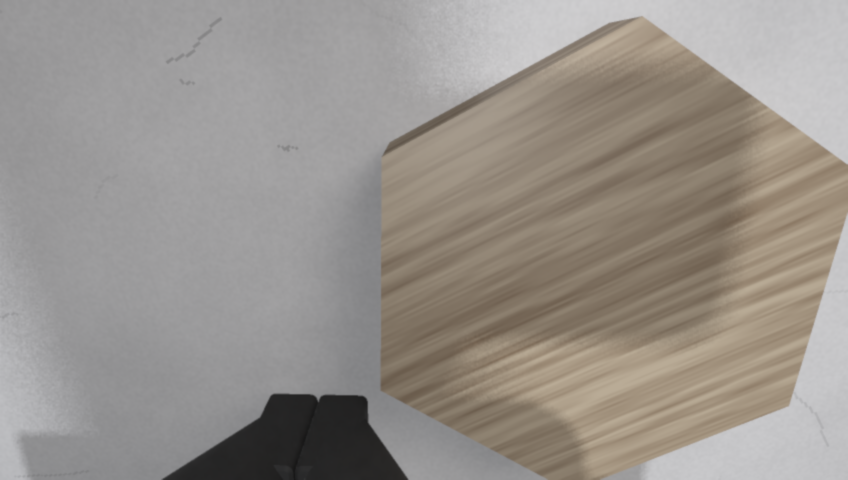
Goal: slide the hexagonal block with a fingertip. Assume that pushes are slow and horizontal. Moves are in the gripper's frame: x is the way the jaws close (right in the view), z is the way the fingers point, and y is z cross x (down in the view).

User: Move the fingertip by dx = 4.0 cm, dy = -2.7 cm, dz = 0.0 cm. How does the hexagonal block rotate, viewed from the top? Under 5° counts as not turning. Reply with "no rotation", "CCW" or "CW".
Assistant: no rotation

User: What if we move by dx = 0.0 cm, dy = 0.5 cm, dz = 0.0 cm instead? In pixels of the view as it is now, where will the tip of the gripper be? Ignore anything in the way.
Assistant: (322, 459)
